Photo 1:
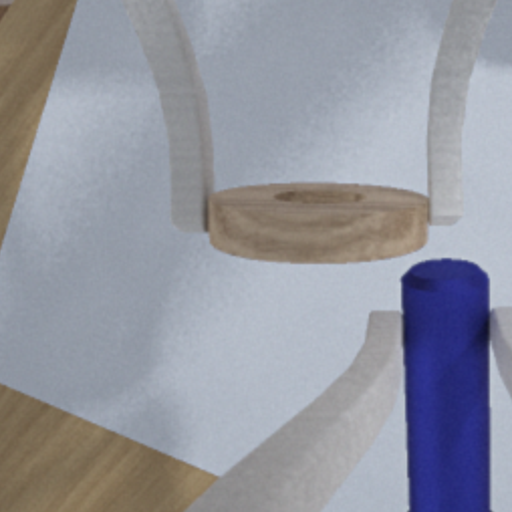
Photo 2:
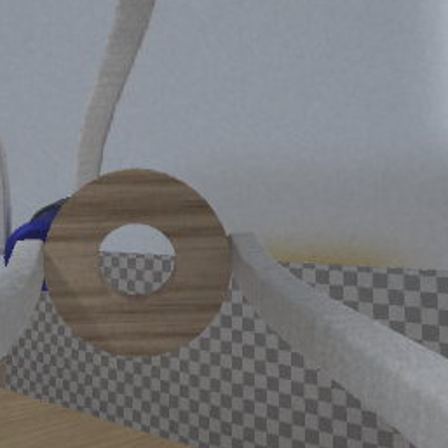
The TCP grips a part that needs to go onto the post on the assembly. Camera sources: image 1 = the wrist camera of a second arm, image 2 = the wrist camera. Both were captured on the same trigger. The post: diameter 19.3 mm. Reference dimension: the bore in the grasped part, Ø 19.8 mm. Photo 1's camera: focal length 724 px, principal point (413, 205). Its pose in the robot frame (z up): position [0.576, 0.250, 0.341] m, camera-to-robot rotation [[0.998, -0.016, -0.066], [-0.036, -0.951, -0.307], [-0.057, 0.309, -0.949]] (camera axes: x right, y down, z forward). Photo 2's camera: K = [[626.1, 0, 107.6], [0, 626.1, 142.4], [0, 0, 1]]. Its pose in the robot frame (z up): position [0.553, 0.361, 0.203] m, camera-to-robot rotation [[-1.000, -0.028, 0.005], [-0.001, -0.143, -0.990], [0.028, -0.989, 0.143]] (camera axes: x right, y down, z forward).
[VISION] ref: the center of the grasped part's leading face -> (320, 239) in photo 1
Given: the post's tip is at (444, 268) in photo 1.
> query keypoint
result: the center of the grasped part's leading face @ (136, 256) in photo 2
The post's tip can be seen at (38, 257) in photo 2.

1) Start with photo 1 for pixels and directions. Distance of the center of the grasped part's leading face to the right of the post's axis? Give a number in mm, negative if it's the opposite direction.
-26.5
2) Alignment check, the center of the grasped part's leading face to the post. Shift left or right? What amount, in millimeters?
Right, 26.5 mm
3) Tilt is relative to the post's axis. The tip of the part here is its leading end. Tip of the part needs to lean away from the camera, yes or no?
Yes
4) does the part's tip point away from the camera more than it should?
no
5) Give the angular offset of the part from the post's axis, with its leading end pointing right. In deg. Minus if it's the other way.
-3
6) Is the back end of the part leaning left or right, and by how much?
Right, 3°
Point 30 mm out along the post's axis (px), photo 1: (441, 130)
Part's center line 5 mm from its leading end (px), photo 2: (136, 260)
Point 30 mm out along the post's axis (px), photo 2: (22, 274)
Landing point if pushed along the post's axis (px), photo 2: (135, 253)
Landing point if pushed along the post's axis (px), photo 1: (322, 272)
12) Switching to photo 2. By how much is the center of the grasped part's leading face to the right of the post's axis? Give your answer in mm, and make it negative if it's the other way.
26.5
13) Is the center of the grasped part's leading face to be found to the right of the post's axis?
Yes
